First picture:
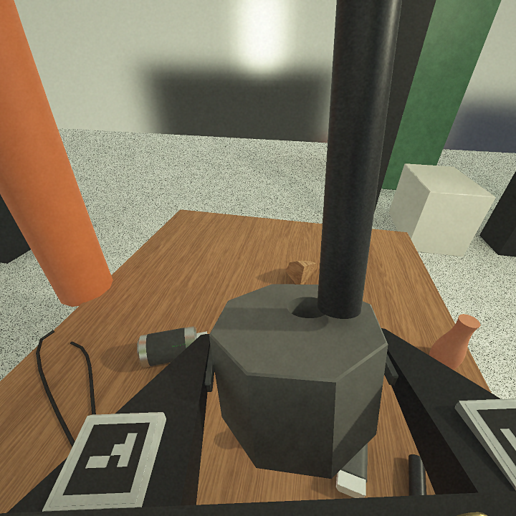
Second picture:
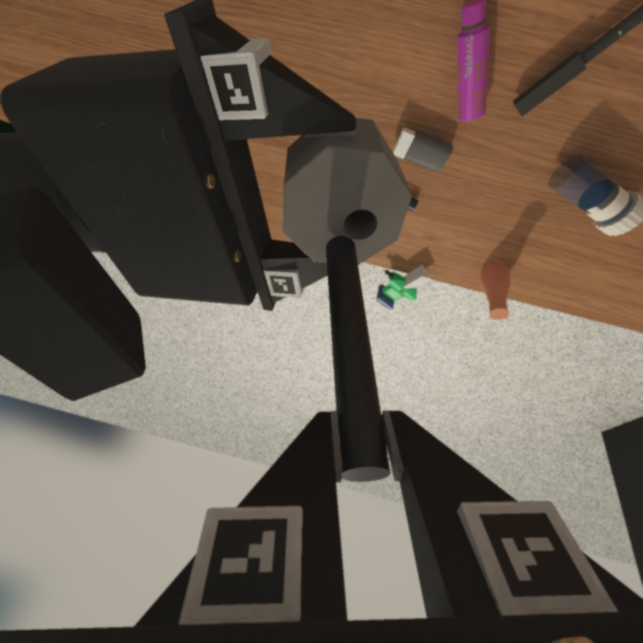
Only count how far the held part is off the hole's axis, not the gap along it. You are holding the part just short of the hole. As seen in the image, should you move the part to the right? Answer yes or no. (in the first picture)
No
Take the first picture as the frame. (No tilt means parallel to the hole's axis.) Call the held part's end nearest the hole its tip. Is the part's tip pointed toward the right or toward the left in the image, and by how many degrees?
Toward the left, 2.4°
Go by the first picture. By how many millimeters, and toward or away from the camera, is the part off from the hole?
6.4 mm toward the camera.
